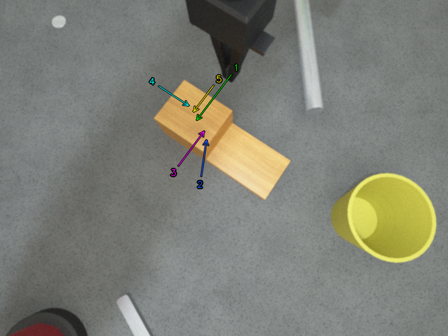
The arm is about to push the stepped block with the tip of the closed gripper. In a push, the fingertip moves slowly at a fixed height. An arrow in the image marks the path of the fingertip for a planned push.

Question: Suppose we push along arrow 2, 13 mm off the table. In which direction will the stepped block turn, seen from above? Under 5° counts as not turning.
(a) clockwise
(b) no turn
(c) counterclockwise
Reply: b
